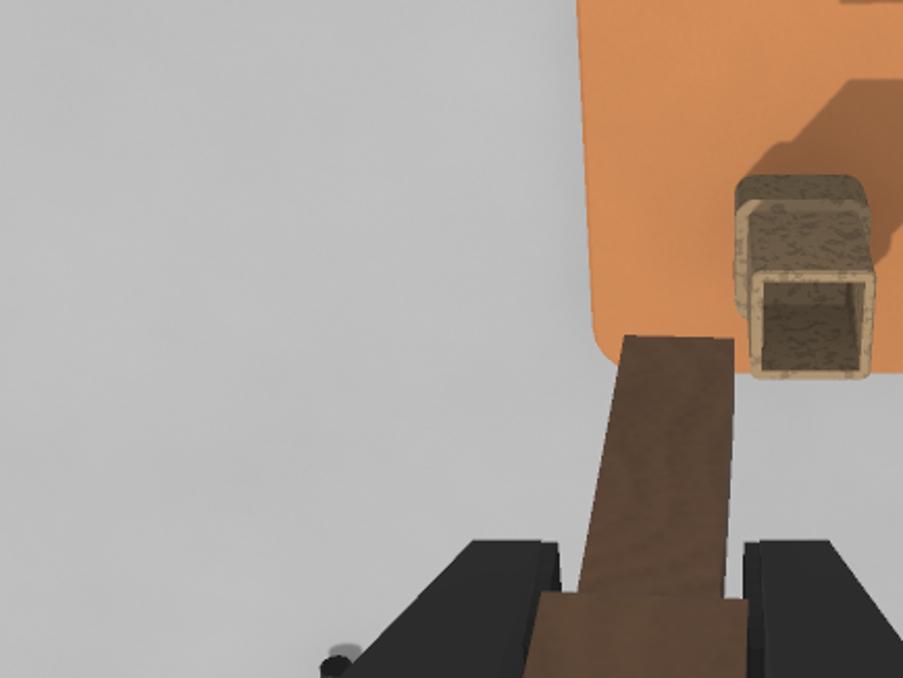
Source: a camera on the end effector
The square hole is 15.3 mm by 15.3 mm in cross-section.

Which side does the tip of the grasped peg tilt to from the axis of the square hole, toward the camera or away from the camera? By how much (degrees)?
toward, 8°
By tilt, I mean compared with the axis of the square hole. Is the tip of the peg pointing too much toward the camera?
Yes
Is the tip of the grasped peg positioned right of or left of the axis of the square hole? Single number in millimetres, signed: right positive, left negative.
-18
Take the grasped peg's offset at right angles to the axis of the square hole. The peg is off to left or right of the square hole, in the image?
Left
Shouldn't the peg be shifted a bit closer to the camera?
No
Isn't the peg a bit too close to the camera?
Yes
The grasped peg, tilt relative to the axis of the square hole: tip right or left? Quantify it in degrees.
right, 3°
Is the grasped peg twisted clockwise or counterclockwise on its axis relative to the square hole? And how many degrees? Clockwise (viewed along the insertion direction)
0°
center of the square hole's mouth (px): (812, 327)
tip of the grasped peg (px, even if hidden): (680, 375)
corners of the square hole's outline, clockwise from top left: (763, 282), (865, 282), (859, 370), (761, 370)
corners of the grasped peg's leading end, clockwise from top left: (633, 336), (727, 339), (726, 411), (636, 409)
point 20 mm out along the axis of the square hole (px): (823, 395)
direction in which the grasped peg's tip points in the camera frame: [0.05, -0.57, 0.82]
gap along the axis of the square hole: 32 mm
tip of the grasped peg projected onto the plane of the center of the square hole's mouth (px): (685, 265)
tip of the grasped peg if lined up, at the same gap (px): (831, 445)
